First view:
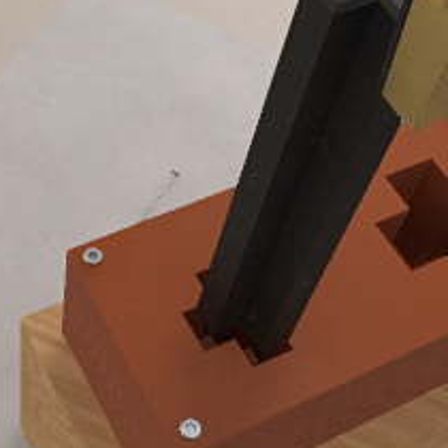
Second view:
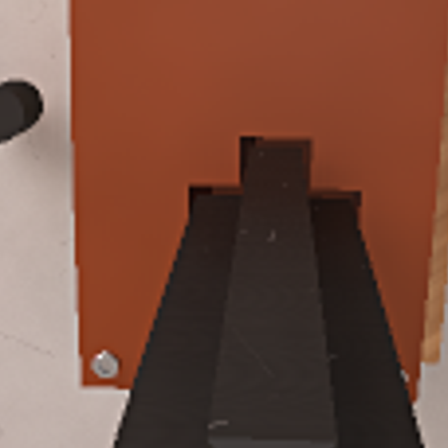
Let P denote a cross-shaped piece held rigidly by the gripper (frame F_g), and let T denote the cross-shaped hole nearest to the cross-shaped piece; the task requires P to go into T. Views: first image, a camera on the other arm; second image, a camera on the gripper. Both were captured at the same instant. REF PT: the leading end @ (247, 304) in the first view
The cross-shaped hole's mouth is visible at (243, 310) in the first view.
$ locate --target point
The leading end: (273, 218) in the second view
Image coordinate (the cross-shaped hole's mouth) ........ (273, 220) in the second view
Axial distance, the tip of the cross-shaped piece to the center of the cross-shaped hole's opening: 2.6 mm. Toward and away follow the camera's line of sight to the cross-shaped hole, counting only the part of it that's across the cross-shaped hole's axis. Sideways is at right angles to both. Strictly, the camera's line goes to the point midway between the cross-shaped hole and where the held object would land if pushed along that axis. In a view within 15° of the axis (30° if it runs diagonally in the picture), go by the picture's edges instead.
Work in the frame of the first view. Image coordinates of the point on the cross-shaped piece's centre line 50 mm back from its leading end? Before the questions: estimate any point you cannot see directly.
(289, 205)

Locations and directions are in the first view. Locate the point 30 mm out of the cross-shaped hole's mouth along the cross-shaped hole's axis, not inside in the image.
(263, 252)

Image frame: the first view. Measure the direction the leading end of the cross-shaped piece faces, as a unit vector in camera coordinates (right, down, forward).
[-0.08, 0.57, 0.81]

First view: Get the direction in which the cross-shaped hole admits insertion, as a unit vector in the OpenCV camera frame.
[-0.07, 0.60, 0.79]

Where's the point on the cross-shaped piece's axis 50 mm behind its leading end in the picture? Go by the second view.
(271, 301)

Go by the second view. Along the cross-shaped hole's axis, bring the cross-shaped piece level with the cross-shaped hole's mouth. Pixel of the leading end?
(273, 215)

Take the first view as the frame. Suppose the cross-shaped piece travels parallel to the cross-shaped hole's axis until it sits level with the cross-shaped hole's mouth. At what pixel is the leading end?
(246, 309)

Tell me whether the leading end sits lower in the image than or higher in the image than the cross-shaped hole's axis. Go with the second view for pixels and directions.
Higher

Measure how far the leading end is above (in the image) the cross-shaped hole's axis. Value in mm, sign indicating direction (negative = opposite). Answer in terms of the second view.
1.0

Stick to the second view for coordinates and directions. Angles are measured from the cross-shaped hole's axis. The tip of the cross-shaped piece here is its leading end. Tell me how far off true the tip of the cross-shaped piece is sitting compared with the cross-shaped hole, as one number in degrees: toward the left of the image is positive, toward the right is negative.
2.3°
